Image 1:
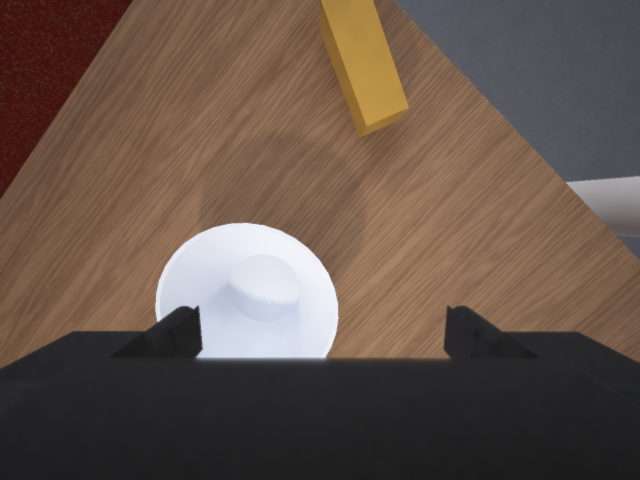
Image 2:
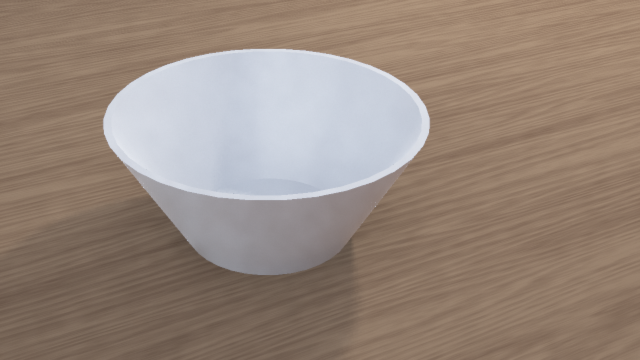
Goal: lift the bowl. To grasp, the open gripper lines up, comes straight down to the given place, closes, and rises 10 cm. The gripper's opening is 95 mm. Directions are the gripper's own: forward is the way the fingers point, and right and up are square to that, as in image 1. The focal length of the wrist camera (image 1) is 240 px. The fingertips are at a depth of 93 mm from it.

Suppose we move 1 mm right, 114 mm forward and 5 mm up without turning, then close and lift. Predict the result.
It swings in the fingers, since they grip too far from its center of mass.

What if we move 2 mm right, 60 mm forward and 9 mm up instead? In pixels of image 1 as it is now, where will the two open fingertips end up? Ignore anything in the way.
(250, 265) and (401, 265)

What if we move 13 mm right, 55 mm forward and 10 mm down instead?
(266, 297) and (419, 297)

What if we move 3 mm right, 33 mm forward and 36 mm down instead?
(242, 356) and (414, 357)

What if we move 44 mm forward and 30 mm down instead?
(242, 336) and (403, 336)
